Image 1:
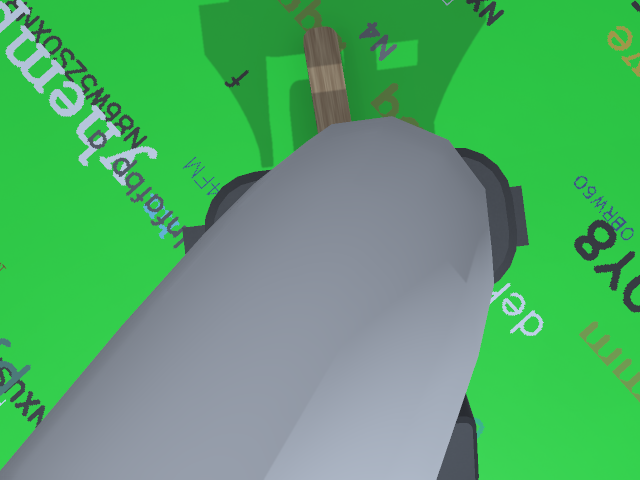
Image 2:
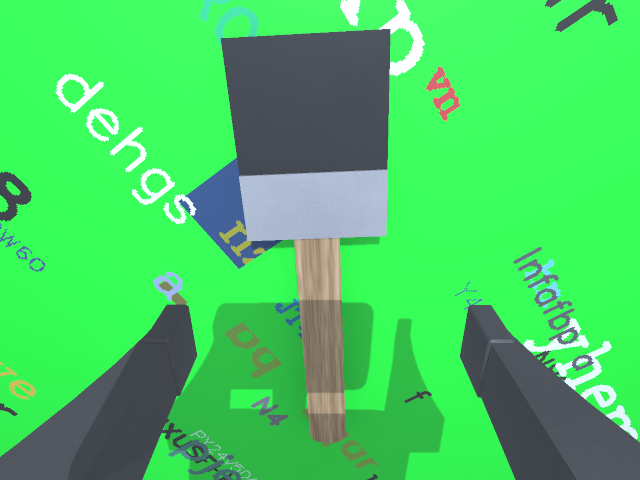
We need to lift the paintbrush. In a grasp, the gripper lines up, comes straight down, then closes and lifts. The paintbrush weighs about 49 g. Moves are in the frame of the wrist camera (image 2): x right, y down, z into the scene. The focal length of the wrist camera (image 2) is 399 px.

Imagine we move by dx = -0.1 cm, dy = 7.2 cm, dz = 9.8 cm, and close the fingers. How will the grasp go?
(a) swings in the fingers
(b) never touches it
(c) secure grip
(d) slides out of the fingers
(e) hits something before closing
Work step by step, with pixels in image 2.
Open fingertips: [251, 427] and [391, 428]
Their height above the table: 0.9 cm
Way in: clear.
The fingers overlap it by 0.3 cm from their tips.
Width at the pads: 1.7 cm
Once gripped, the pads press on it head-on.
Weight: about 49 g
Center of mass: [317, 231], 10.9 cm horizontally from the middle of where it's gripped
The pads can hold that.
Answer: c
